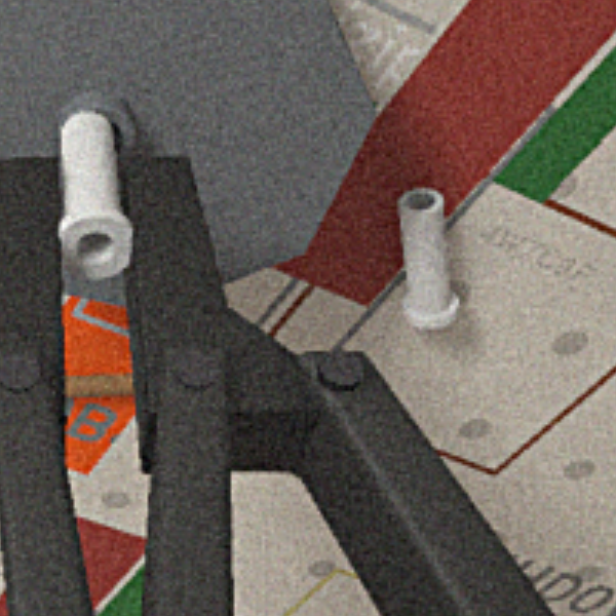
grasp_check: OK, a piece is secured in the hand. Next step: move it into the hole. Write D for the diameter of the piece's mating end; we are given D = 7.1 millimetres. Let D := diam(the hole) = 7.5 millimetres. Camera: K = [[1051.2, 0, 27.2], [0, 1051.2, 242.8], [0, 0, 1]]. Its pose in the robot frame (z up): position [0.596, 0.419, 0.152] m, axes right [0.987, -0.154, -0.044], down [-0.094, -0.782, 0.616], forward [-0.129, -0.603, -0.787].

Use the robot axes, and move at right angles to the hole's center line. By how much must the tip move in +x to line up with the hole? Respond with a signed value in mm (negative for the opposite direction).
1.2
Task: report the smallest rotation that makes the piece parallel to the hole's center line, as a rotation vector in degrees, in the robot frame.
[-1, -2, 0]
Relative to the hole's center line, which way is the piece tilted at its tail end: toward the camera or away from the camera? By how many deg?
Away, 1°
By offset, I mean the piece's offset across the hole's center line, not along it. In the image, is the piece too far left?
Yes
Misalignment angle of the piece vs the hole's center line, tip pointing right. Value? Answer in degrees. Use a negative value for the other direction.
-2
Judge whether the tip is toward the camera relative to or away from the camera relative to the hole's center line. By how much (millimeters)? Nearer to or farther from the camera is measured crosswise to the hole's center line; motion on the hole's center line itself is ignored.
Toward, 1.9 mm
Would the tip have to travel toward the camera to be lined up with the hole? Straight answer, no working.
No
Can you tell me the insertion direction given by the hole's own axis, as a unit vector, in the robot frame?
[0.00, 0.00, -1.00]
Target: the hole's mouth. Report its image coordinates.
(97, 140)
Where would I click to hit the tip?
(87, 134)
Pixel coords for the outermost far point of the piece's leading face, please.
(87, 155)
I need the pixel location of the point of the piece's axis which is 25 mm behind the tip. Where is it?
(95, 245)
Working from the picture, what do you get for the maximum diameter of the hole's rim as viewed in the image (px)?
53 px
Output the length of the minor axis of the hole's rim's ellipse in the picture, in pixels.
44 px
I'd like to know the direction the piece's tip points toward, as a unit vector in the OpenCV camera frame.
[0.00, -0.62, 0.78]
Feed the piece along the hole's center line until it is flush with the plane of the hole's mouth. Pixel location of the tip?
(87, 129)
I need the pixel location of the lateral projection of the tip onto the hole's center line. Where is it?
(97, 145)
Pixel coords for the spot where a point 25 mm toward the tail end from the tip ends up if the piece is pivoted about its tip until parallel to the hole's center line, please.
(87, 244)
